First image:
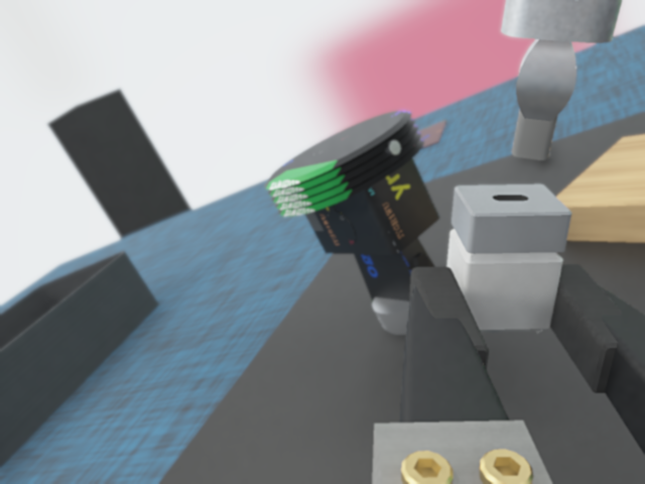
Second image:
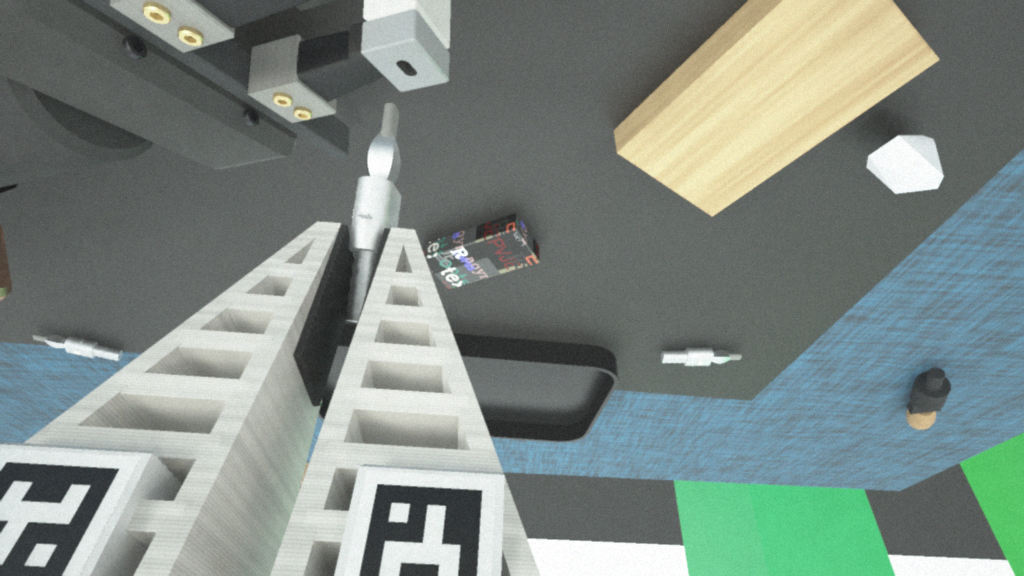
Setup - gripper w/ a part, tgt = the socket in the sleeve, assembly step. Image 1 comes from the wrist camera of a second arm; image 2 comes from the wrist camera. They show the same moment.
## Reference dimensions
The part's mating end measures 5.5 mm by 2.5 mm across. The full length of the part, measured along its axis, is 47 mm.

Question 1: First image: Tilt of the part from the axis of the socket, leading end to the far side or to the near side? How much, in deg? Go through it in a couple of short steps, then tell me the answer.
If it were straight, the part would be seen about 73° from end-on
It's seen about 67° from end-on
Its tail end leans 73 - 67 = 6° to the near side, so its leading end points to the far side
Answer: far side, 6°

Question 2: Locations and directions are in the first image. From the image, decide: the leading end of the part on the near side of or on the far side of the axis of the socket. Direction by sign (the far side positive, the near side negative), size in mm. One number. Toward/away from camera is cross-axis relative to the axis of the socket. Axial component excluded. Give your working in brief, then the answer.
The first image: leading end at (529, 155), socket at (510, 197)
The second image: leading end at (392, 108), socket at (406, 68)
Let g be the gap along the axis, d the offset away from the first image's camera, and s the offset to the right in the first image
s ≈ 2.0 mm
In the first image it looks 6.8 mm out along the axis: 0.93 g + 0.36 d = 6.8
In the second image it looks -2.8 mm across the axis (right is positive): 0.98 d + 0.2 s = -2.8
Solving: g = 8.6 mm, d = -3.3 mm
Answer: -3.3

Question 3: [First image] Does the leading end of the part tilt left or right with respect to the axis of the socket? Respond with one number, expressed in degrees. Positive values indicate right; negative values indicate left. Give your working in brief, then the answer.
Leading end at (529, 155)
20 mm back along its center line: (557, 22)
If it were straight, that would be at (550, 19)
The difference has a component of 7.8 px right
At about 7.64 px/mm, that's 7.8 / 7.64 = 1.0 mm
Its tail end leans asin(1.0 / 20) = 3° that way, so its leading end points left
Answer: -3

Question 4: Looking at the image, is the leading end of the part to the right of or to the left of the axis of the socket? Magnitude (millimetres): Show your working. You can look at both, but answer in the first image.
Leading end at (529, 155), socket at (510, 197)
Gap along the axis ≈ 8.5 mm
Pushed straight in, it lands at (521, 206)
Its miss has a component of 12.6 px right
Scale that way ≈ 6.35 px/mm
Offset = 12.6 / 6.35 = 2.0 mm
Answer: right, 2.0 mm

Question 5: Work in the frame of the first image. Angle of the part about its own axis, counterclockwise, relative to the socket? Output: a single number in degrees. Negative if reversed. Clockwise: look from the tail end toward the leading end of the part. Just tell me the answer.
-20
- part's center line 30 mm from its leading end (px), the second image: (373, 240)
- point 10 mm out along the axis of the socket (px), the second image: (405, 110)
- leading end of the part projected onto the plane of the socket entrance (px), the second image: (393, 73)

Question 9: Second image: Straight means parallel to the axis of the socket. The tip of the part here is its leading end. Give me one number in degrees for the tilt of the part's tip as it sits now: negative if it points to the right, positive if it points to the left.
-5°

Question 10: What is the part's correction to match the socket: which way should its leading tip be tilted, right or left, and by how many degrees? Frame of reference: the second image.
Left, 5 degrees
